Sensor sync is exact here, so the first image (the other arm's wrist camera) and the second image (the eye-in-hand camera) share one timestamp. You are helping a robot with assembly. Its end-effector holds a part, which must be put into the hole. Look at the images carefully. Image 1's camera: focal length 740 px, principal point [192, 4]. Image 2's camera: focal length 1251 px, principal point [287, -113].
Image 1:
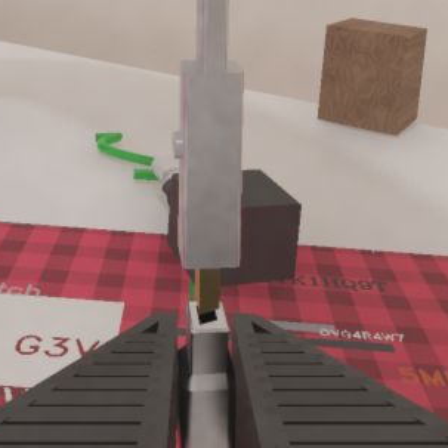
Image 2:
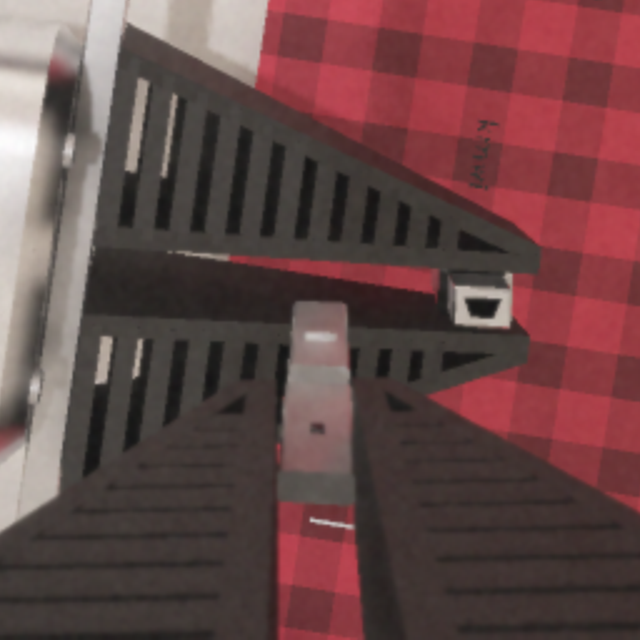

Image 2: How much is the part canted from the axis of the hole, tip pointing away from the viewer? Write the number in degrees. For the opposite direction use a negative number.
0

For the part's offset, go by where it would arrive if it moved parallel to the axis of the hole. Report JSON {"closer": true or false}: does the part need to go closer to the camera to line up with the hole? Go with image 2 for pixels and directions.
{"closer": false}

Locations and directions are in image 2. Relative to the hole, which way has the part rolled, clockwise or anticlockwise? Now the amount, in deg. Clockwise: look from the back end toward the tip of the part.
0°
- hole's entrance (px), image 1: [206, 314]
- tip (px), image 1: [207, 302]
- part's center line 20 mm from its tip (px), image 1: [209, 152]
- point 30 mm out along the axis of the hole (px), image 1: [210, 138]
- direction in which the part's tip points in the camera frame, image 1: [-0.01, 0.99, 0.14]
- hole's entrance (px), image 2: [482, 308]
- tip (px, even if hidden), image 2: [319, 313]
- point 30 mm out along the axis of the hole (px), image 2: [510, 380]
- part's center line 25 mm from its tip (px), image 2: [318, 378]
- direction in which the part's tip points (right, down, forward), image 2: [0.03, 0.03, 1.00]
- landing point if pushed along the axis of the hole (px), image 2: [320, 279]
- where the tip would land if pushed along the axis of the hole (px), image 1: [205, 421]
